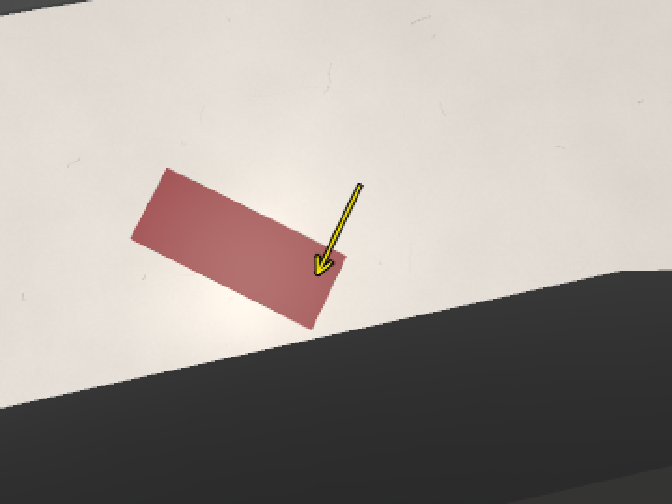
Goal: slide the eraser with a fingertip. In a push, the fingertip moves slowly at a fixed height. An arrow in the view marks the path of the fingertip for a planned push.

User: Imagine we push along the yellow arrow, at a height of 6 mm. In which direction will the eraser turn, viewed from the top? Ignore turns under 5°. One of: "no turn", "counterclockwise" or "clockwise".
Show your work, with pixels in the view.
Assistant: The push goes from (359, 185) to (317, 273).
In the view, it goes mostly down.
The center of mass is at (238, 248).
The push's line passes right of the center of mass.
Pushing down, right of the center of mass, turns it clockwise.
Answer: clockwise
